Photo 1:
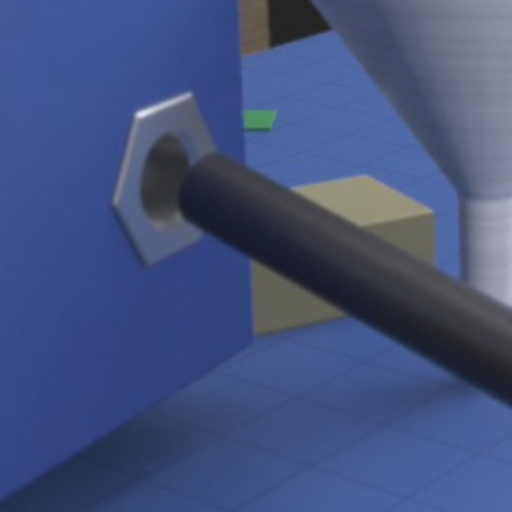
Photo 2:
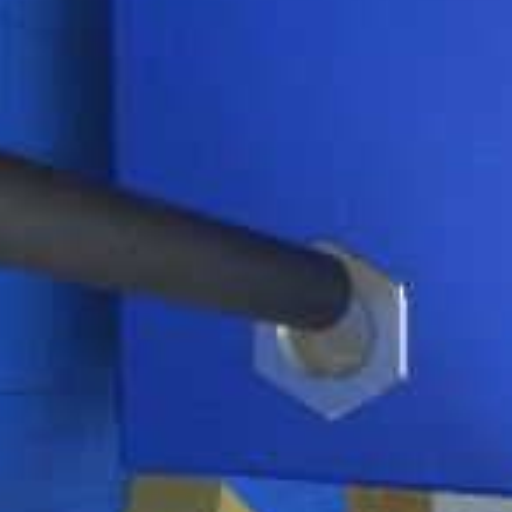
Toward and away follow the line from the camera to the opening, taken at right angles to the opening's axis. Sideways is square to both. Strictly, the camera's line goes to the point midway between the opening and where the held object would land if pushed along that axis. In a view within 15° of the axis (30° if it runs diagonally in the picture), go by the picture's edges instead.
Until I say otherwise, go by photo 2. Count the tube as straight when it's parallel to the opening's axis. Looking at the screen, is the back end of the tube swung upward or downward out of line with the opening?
upward
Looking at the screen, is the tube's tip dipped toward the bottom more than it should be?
Yes
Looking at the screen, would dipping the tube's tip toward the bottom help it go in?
No
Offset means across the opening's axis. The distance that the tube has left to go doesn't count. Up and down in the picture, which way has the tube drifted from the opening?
Up
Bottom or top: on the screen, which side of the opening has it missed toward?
top
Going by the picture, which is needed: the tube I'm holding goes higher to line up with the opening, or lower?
lower
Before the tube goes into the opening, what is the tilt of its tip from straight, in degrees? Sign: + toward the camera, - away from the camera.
+6°
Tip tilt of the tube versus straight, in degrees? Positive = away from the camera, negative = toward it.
-6°
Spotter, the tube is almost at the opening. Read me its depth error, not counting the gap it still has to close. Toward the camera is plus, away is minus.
+4.4 mm
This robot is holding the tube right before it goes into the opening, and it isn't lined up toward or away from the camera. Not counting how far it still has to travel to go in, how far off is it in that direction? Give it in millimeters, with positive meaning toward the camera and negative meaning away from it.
+4.4 mm
